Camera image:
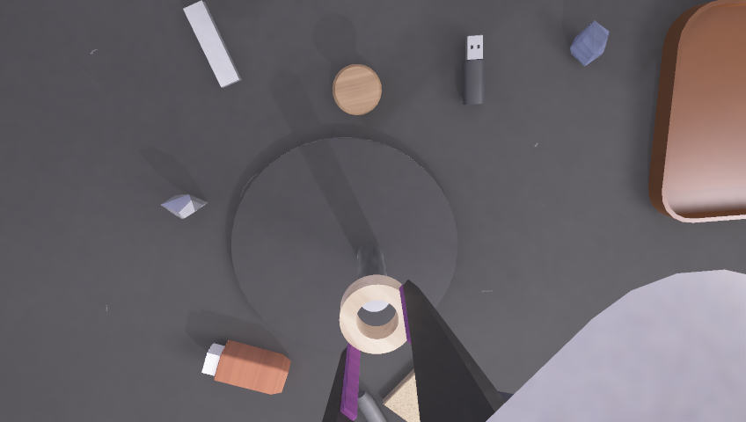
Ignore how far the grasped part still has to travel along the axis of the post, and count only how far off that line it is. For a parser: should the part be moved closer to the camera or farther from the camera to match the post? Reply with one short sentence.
It should be moved farther from the camera.
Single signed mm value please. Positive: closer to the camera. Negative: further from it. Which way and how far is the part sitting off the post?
6
